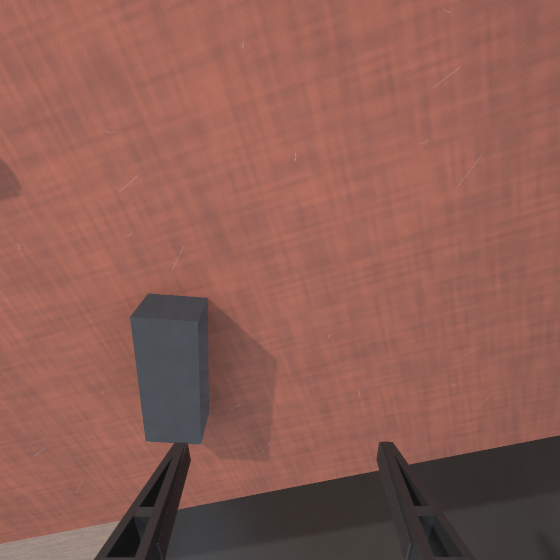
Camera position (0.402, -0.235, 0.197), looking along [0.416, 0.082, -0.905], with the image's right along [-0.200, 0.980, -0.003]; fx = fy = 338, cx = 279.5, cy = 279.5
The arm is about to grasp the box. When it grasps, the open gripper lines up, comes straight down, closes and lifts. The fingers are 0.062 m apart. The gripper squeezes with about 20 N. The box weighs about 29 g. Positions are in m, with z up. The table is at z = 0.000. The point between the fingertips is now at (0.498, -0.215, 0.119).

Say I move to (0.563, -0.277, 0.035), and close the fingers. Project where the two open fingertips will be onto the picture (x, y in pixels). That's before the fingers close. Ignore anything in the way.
(113, 388) and (213, 387)

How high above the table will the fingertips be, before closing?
0.035 m

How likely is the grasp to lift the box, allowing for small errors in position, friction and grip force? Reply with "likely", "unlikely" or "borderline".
unlikely

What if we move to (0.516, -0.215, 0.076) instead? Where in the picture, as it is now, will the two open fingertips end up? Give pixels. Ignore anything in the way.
(208, 395) and (341, 395)
